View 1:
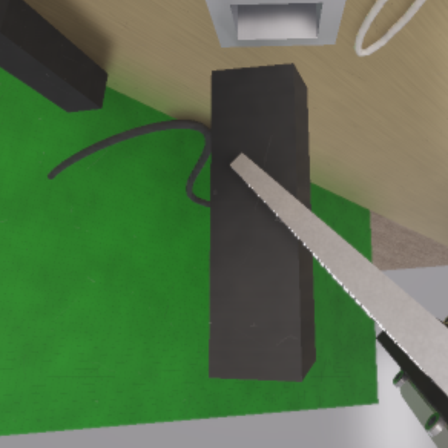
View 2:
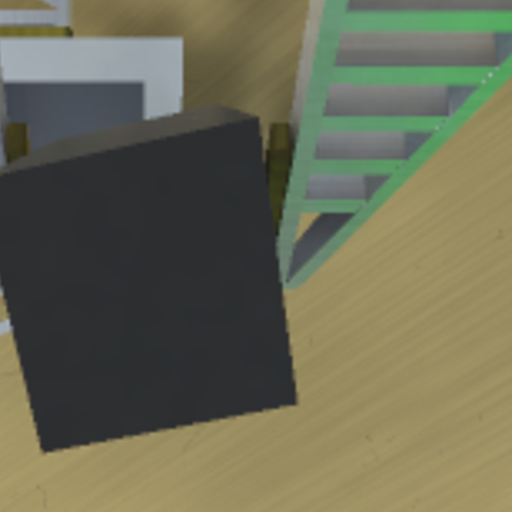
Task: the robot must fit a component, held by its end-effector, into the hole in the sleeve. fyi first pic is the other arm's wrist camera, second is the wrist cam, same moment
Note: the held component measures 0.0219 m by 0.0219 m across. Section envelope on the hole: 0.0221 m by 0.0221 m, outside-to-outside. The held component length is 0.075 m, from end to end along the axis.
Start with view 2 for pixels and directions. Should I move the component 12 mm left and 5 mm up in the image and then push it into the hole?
Not yet. Twist the component 12° clockwise, as seen from its rear end. Then make that move, and guide it straight in.
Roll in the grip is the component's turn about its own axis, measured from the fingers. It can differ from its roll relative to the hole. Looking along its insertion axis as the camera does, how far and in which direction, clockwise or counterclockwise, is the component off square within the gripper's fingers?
It's 12° counterclockwise off square in the fingers.
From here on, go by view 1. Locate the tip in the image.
(262, 79)
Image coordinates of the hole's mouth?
(277, 22)
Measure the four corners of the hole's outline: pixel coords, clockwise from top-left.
(229, 4), (322, 2), (317, 37), (238, 39)
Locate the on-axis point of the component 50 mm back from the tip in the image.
(264, 265)
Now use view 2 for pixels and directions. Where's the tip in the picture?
(152, 207)
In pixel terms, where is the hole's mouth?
(68, 166)
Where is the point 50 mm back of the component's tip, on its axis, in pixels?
(147, 255)
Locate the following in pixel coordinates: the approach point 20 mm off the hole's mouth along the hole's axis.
(56, 176)
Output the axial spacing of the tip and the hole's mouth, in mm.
11 mm
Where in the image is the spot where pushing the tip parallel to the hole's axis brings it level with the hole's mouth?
(152, 200)
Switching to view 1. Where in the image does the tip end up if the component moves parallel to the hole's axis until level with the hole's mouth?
(261, 41)
